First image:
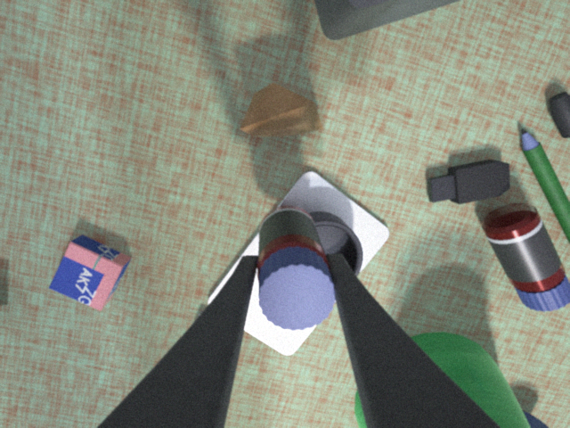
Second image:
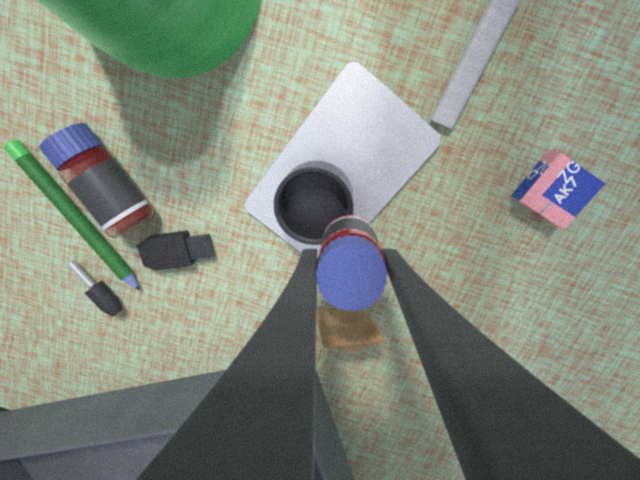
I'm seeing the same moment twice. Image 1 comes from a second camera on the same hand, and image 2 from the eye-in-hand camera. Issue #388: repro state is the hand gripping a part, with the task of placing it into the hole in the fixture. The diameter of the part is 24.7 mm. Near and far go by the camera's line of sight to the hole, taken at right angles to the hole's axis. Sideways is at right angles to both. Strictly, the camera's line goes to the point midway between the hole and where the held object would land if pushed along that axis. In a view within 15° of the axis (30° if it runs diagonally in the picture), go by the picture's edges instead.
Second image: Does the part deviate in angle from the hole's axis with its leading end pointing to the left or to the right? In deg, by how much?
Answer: 0°
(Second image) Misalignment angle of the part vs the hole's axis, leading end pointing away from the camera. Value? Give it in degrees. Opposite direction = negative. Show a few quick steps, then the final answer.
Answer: Leading end at (349, 240)
50 mm back along its center line: (351, 275)
If it were straight, that would be at (346, 292)
The difference has a component of 17.1 px nearer to the camera
At about 2.65 px/mm, that's 17.1 / 2.65 = 6.5 mm
Its rear end leans asin(6.5 / 50) = 7° that way, so its leading end points further from the camera
Answer: 7
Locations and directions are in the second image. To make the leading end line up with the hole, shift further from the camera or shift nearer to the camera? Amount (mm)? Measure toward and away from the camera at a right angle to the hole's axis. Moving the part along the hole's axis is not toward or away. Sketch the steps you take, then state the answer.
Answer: The second image: leading end at (349, 240), hole at (312, 207)
The first image: leading end at (287, 230), hole at (324, 259)
Let g be the gap along the axis, d the offset away from the second image's camera, and s the offset to the right in the second image
s ≈ 19.3 mm
In the second image it looks 8.2 mm out along the axis: 0.29 g + 0.94 d - 0.18 s = 8.2
In the first image it looks -18.6 mm out along the axis: 0.4 g - 0.74 d - 0.54 s = -18.6
Solving: g = 1.6 mm, d = 11.9 mm
Answer: 11.9 mm nearer
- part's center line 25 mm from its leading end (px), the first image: (291, 256)
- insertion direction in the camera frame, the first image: [-0.08, -0.22, 0.97]
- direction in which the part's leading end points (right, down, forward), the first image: [-0.05, -0.35, 0.94]
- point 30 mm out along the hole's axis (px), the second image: (304, 229)
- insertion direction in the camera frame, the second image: [0.09, -0.35, 0.93]
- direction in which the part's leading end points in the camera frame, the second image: [0.06, -0.23, 0.97]
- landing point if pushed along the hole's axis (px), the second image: (349, 239)
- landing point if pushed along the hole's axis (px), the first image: (286, 229)
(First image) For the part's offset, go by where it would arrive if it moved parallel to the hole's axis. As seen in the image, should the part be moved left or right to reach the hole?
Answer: Right
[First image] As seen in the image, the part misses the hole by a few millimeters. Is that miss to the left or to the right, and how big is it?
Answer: To the left, 10.3 mm
